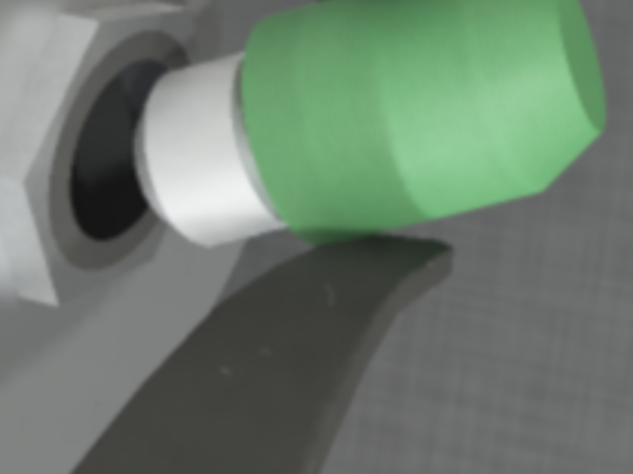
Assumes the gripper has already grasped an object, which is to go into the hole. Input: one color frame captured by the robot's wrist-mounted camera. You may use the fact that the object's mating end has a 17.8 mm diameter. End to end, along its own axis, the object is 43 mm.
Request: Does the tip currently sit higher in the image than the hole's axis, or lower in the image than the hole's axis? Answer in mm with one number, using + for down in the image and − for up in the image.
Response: 0.5
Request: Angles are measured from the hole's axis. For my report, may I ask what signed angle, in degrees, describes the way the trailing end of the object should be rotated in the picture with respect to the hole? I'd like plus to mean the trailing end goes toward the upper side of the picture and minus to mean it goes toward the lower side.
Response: -25°
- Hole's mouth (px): (128, 149)
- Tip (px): (171, 164)
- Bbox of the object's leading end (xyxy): [134, 103, 204, 225]
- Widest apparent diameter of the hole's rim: 190 px
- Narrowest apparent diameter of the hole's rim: 97 px
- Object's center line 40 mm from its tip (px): (551, 63)
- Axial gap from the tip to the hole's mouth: 4.7 mm
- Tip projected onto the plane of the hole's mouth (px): (128, 154)
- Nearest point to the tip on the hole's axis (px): (171, 158)
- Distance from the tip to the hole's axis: 0.6 mm
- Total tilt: 25°
